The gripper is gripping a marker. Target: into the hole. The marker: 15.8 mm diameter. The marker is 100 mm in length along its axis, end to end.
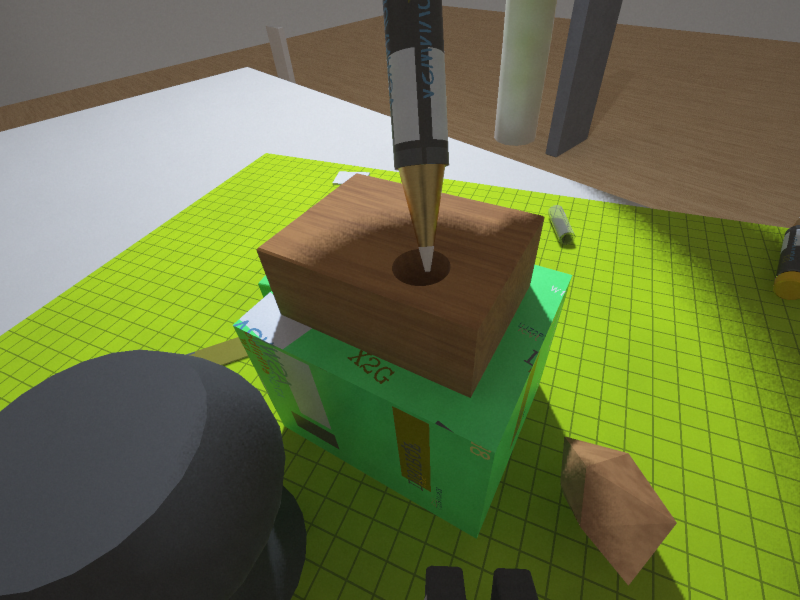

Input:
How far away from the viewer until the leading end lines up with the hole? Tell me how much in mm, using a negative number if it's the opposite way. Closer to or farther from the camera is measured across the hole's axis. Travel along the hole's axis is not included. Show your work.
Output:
Leading end at (427, 271), hole at (421, 266)
Gap along the axis ≈ 0.6 mm
Pushed straight in, it lands at (427, 272)
Its miss has a component of 6.3 px toward the viewer
Scale that way ≈ 2.09 px/mm
Offset = 6.3 / 2.09 = 3.0 mm
Answer: 3.0
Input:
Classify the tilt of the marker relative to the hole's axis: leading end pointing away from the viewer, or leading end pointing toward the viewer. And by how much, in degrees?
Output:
32 degrees toward
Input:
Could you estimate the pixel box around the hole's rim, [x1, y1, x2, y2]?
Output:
[392, 248, 450, 286]
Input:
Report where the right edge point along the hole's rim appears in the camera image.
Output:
(450, 265)
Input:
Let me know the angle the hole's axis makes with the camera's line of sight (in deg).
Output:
51
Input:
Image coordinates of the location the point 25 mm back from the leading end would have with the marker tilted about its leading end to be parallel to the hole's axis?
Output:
(426, 197)
